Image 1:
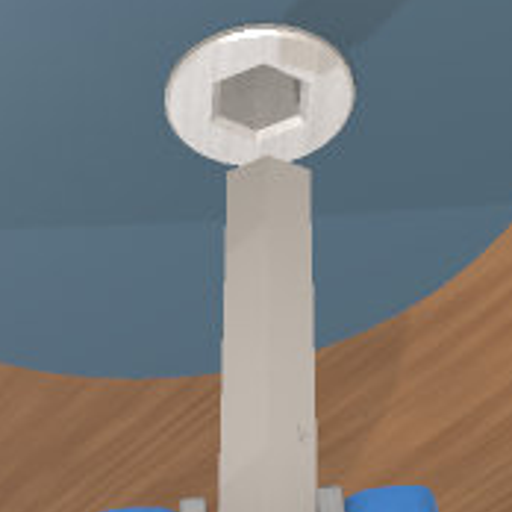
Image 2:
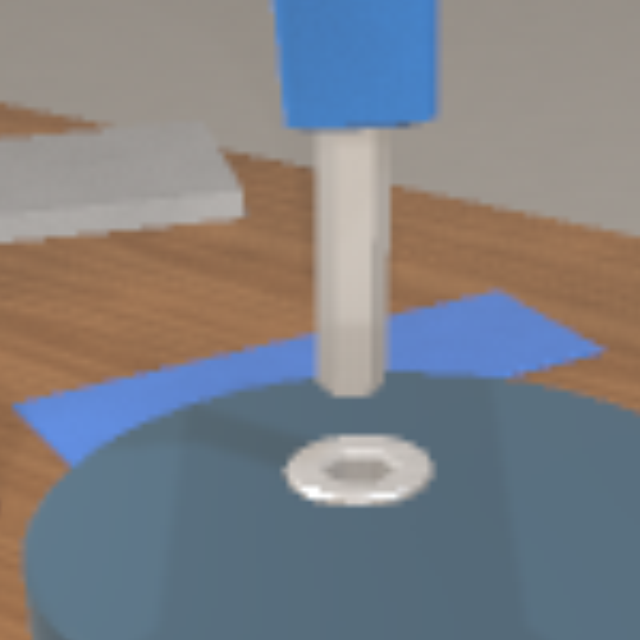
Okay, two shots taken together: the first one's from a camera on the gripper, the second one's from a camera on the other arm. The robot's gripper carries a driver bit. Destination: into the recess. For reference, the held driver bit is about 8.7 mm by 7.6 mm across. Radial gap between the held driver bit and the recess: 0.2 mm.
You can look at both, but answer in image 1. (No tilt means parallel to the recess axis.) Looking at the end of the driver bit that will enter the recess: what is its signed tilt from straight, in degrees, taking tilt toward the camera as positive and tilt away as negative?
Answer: 2°

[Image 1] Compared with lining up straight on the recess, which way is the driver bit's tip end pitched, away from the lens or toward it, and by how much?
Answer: Toward the lens, 2°

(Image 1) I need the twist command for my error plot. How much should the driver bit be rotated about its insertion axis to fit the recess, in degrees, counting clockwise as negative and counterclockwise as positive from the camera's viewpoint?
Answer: -7°

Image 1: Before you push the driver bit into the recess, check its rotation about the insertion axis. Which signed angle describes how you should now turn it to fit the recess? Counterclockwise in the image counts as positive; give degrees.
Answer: -7°

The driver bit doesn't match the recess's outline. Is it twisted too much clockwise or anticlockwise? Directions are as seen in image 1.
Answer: anticlockwise

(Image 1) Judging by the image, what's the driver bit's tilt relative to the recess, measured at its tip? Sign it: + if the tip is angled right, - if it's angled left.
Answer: 4°

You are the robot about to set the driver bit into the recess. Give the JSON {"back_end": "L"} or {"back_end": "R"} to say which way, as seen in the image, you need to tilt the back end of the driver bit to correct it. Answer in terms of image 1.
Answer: {"back_end": "R"}

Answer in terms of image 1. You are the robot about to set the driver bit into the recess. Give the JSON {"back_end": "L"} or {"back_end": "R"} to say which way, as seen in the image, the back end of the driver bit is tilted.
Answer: {"back_end": "L"}

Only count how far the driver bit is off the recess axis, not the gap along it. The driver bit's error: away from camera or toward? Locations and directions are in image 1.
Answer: Toward the camera.

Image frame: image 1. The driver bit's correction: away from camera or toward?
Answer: Away from the camera.
